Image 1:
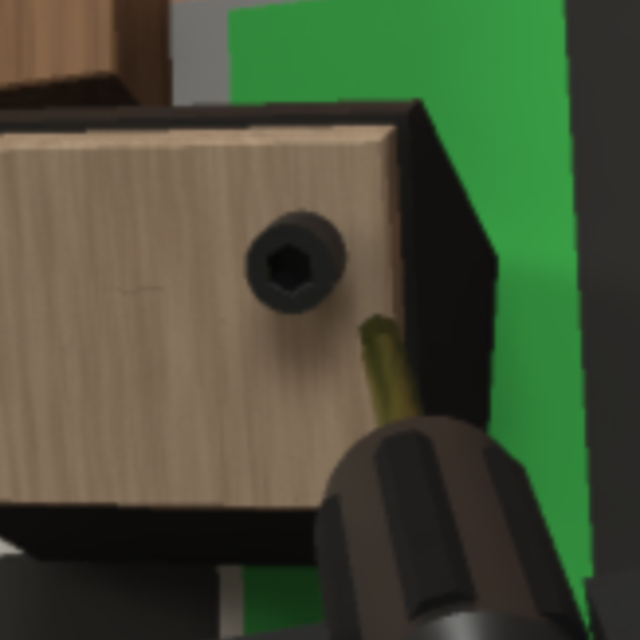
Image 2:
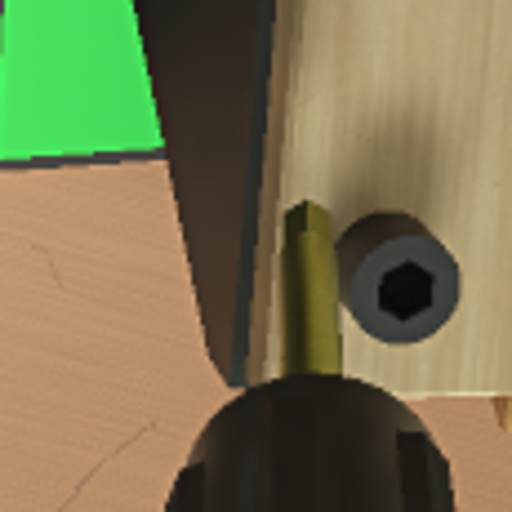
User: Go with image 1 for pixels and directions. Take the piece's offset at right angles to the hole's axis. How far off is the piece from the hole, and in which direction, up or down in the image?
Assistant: 6.7 mm down

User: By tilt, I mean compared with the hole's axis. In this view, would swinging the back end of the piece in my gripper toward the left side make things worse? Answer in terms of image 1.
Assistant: No

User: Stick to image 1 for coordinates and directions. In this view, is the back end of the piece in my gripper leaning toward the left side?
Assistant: No

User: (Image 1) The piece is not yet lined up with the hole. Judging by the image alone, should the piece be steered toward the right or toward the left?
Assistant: Toward the left
